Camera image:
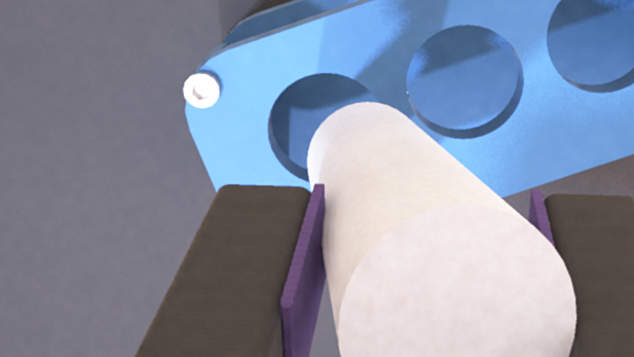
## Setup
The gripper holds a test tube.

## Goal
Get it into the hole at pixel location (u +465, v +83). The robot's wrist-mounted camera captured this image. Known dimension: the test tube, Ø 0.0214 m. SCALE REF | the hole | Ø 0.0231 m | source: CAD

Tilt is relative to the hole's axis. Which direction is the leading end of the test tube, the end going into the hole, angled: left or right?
left
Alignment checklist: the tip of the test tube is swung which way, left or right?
left
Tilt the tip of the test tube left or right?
Right
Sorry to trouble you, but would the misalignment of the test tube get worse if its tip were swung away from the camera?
Yes
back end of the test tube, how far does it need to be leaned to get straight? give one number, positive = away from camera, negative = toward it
+8°
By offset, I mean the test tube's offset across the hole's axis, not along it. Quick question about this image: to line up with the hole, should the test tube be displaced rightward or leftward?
It should be displaced rightward.
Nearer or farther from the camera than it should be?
farther
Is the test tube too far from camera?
Yes
